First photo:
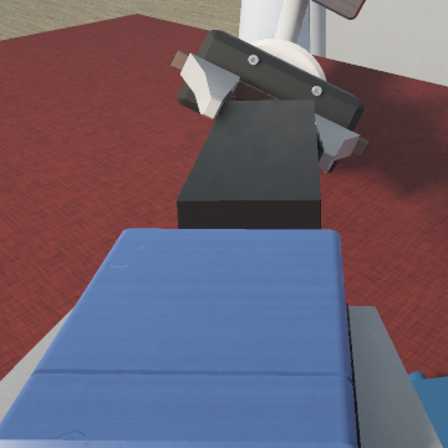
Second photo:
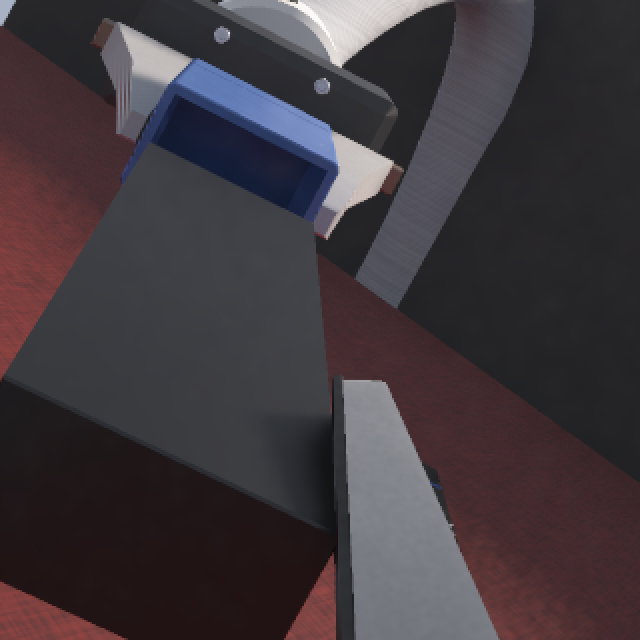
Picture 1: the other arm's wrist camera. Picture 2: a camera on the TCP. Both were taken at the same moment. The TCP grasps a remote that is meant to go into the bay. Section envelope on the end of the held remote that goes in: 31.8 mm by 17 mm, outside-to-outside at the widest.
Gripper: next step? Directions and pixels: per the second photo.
Shift the remote 1.8 mm right and 2.9 mm up in the image. Then push it straight in.
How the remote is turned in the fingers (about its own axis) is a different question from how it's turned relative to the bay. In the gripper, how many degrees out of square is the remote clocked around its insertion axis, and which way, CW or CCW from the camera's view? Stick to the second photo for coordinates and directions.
26° CW
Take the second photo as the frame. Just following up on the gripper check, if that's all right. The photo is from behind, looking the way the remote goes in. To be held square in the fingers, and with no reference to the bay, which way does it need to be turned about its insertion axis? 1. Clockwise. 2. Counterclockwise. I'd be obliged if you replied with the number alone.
2
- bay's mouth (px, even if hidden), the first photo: (232, 287)
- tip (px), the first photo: (249, 234)
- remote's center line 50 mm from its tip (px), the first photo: (264, 156)
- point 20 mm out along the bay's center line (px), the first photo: (245, 232)
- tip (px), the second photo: (210, 224)
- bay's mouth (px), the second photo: (229, 175)
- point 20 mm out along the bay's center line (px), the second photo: (222, 201)
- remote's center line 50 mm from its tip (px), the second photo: (177, 354)
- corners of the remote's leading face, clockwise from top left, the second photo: (149, 141), (313, 223), (269, 306), (106, 226)
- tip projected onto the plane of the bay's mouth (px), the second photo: (221, 189)
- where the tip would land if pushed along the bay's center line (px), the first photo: (234, 303)
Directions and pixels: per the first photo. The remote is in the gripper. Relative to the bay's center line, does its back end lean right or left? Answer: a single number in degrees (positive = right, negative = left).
-1
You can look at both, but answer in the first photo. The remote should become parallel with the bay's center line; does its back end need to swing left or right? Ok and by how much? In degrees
right, 1°
